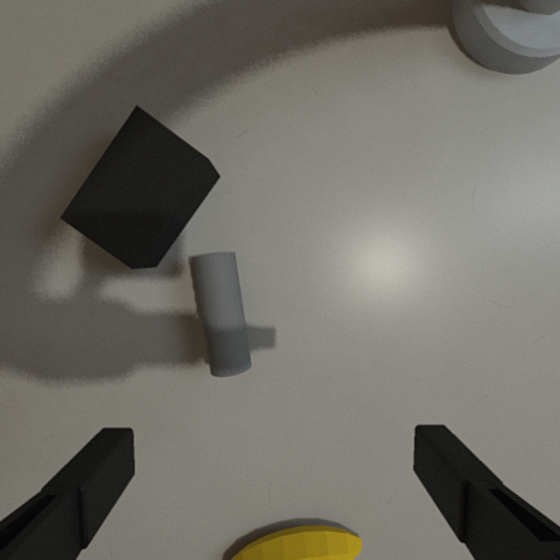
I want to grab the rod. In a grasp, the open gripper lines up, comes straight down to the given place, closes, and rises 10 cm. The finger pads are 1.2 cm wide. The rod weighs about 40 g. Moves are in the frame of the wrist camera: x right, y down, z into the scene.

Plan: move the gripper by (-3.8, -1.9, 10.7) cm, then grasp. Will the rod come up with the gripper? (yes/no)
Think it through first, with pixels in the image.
Open fingertips: (157, 327) and (281, 326)
Their height above the table: 1.4 cm
Way in: clear.
The fingers overlap it by 1.3 cm from their tips.
Width at the pads: 2.7 cm
Once gripped, the pads press on it about 5° from head-on.
Weight: about 40 g
Center of mass: (222, 312), 0.9 cm horizontally from the middle of where it's gripped
The pads can hold that.
Answer: yes
